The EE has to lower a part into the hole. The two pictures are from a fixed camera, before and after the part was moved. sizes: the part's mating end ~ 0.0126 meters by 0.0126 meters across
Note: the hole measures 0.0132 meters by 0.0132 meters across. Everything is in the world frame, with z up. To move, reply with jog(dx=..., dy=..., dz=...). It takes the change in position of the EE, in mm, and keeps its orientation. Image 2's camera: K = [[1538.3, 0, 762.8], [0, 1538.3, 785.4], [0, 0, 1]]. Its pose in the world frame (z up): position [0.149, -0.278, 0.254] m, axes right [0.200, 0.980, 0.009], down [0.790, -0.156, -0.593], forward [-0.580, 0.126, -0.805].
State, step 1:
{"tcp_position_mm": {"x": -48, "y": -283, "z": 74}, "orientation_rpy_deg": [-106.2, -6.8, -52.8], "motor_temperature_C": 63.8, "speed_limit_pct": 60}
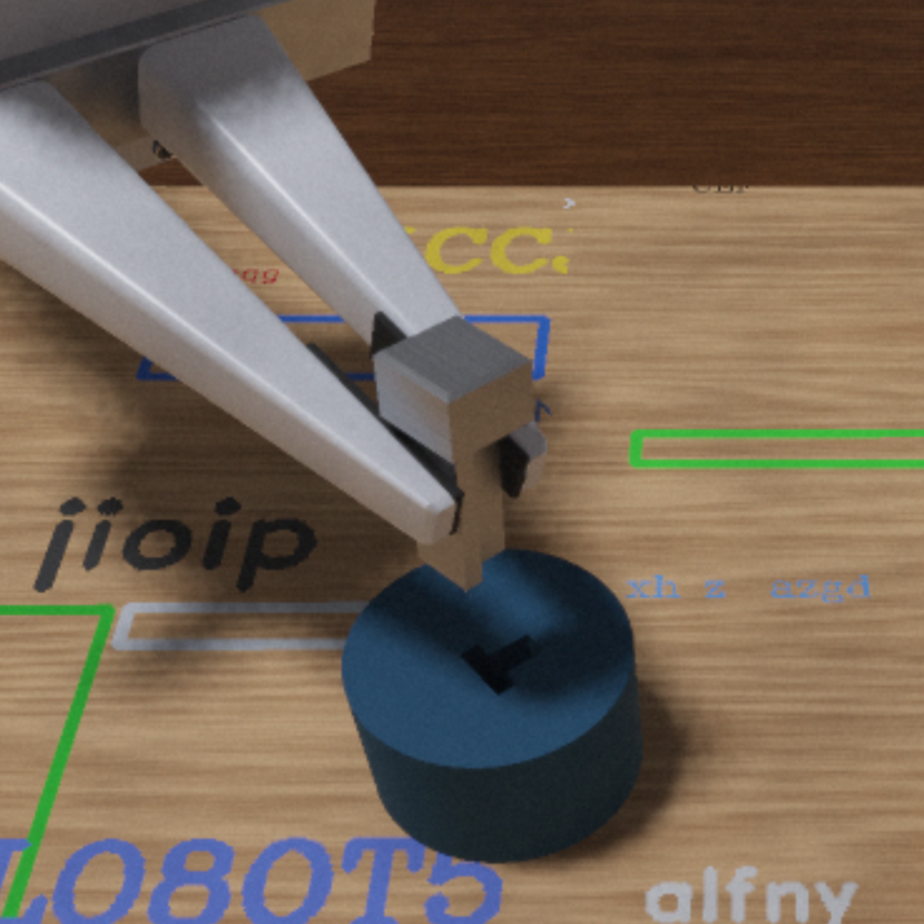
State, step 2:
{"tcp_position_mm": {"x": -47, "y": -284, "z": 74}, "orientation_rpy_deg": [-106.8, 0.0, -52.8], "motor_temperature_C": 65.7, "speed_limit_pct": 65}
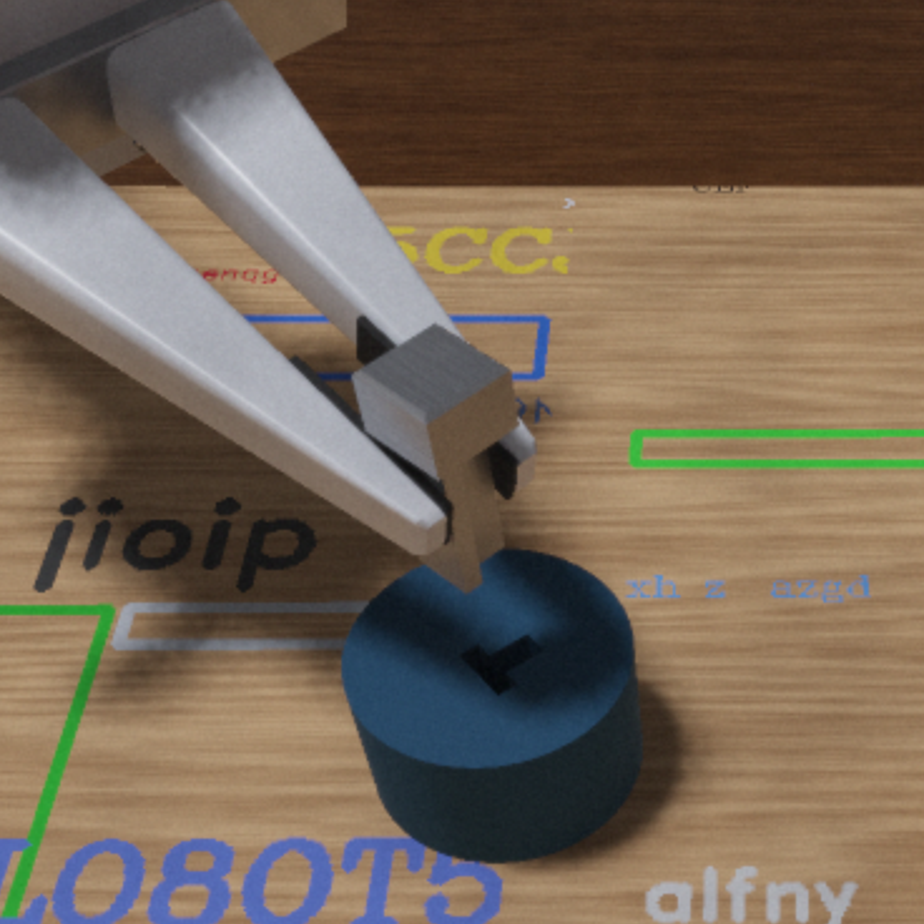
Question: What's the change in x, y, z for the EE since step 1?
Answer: {"x": 1, "y": -1, "z": 0}
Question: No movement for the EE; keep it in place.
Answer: jog(dx=0, dy=0, dz=0)
